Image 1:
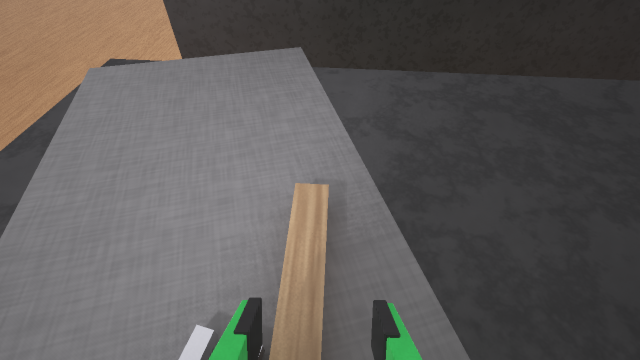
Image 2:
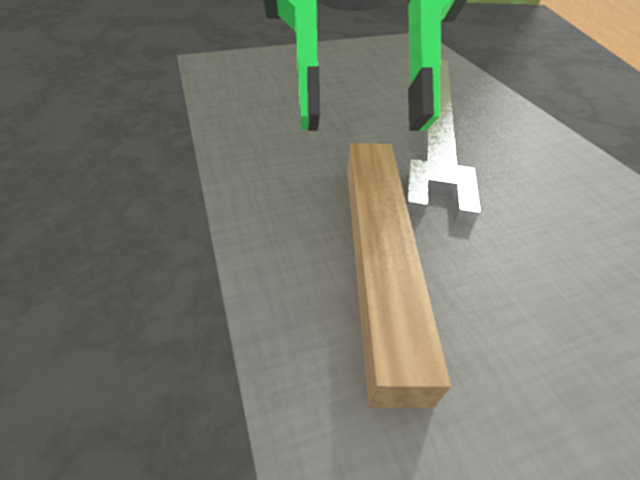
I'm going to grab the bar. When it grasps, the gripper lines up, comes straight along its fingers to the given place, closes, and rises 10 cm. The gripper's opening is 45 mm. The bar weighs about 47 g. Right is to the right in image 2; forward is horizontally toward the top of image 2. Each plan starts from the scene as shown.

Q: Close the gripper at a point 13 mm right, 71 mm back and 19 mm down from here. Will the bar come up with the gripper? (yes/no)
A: no

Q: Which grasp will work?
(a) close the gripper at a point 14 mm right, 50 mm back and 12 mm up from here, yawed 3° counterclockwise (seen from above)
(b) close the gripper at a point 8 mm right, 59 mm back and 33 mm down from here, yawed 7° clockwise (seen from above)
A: (b)

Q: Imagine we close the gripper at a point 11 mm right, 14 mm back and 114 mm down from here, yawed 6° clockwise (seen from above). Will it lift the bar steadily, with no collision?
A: No

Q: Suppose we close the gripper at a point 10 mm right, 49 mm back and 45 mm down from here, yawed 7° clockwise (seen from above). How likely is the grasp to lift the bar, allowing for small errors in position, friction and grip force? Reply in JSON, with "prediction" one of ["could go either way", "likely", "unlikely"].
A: {"prediction": "likely"}
